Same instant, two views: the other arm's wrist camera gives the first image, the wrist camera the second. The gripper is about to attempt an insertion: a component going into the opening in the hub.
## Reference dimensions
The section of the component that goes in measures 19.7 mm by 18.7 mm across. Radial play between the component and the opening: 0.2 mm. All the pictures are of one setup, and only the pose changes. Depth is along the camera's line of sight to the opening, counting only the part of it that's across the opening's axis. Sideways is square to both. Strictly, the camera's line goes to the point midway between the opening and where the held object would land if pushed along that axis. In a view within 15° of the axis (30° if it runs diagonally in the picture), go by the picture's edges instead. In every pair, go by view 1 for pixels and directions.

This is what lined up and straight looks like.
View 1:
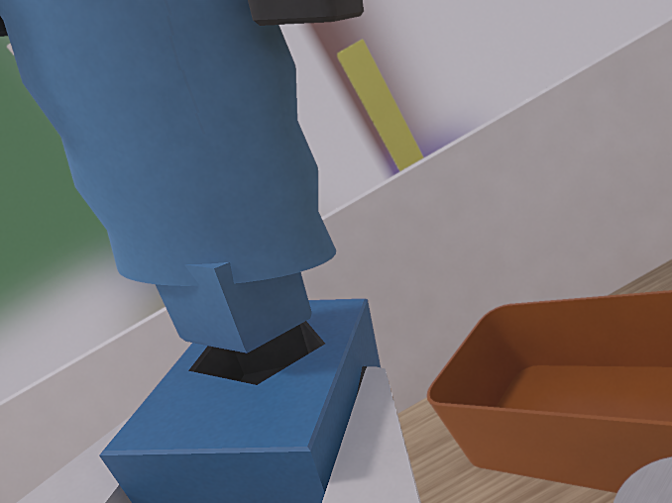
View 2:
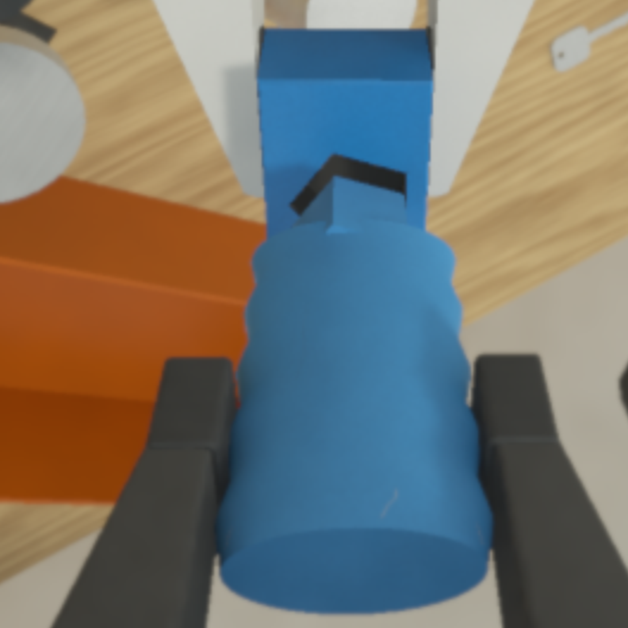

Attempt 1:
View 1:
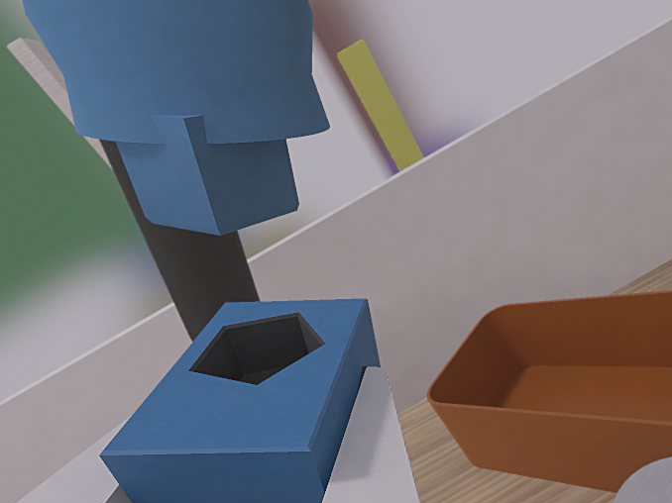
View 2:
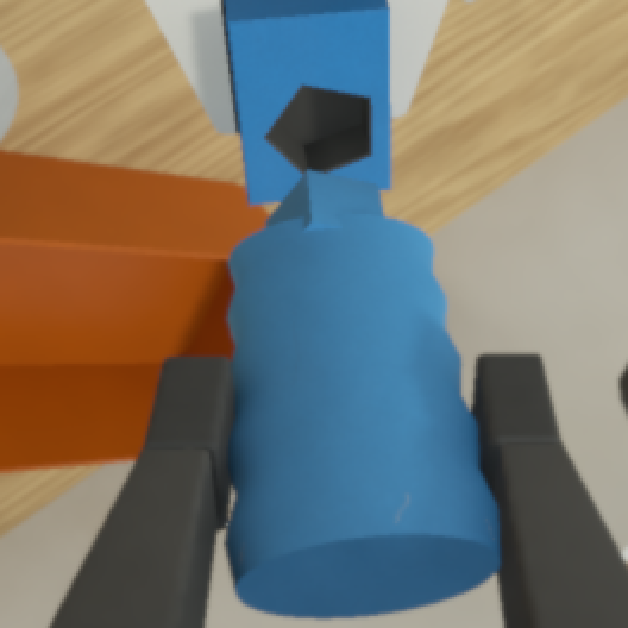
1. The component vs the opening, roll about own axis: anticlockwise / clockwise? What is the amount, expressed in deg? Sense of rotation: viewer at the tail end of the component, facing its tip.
Clockwise, 2°
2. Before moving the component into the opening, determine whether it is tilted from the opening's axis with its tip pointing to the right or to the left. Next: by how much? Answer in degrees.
Left, 2°
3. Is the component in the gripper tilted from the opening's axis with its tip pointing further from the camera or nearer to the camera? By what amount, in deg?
Further, 1°
